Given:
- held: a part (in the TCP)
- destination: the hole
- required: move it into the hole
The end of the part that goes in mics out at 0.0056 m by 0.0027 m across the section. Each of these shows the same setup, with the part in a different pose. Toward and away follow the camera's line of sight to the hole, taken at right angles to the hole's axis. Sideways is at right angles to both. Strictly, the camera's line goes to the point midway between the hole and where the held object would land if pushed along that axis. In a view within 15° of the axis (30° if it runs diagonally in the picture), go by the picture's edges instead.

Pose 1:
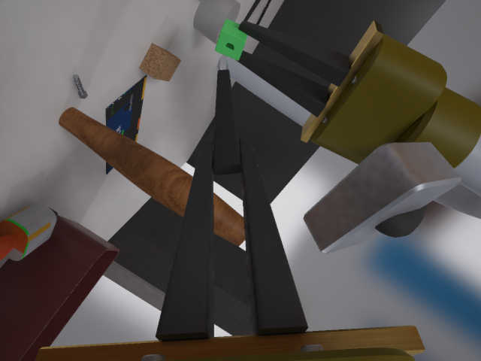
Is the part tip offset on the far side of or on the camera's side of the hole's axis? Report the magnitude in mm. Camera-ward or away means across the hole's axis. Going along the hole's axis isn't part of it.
Camera's side, 4.8 mm

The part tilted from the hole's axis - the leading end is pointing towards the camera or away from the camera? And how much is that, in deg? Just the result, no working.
Towards, 0.1 degrees

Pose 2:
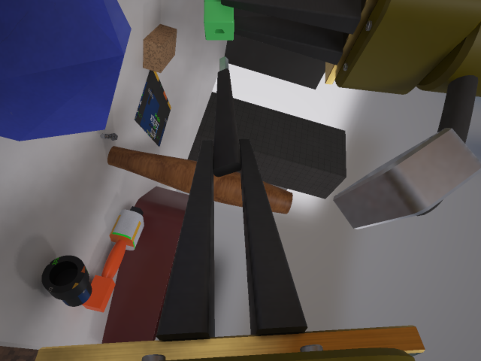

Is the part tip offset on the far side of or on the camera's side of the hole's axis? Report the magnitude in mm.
Camera's side, 0.3 mm

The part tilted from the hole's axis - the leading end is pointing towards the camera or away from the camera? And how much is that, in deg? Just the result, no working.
Away, 23.1 degrees

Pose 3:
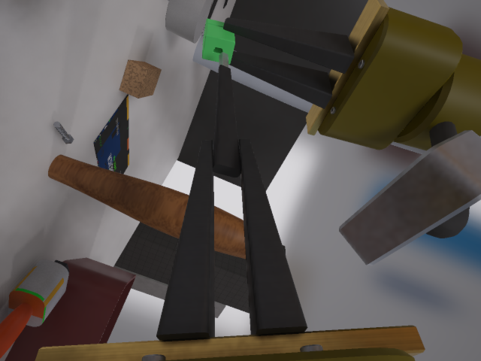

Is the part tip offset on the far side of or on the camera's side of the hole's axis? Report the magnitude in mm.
Camera's side, 1.1 mm

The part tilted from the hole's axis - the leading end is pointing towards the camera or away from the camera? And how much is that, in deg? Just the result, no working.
Towards, 1.7 degrees

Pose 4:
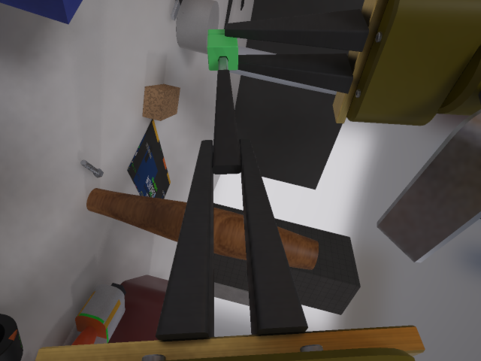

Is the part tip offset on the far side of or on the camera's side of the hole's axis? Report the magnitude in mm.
0.0 mm

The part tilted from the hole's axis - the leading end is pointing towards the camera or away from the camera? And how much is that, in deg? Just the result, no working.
0.0 degrees

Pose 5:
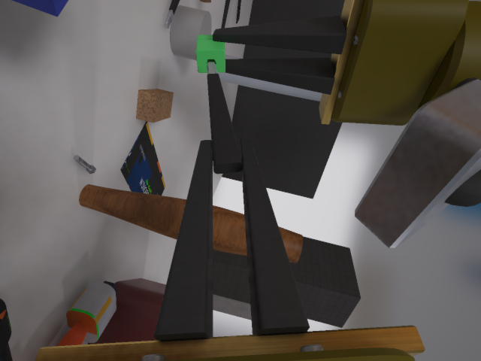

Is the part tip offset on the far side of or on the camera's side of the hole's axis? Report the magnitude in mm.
Camera's side, 3.2 mm

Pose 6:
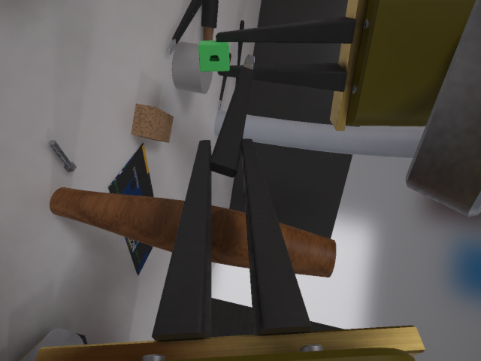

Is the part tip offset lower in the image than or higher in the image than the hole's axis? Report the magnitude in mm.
Higher, 0.8 mm

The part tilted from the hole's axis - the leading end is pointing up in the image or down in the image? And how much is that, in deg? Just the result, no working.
Up, 20.4 degrees

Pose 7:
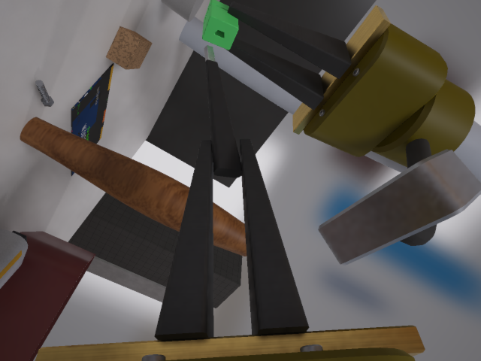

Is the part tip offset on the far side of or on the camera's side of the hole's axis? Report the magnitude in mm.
Far side, 3.0 mm

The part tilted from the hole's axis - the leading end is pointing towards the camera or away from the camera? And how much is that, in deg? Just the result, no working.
Towards, 2.8 degrees
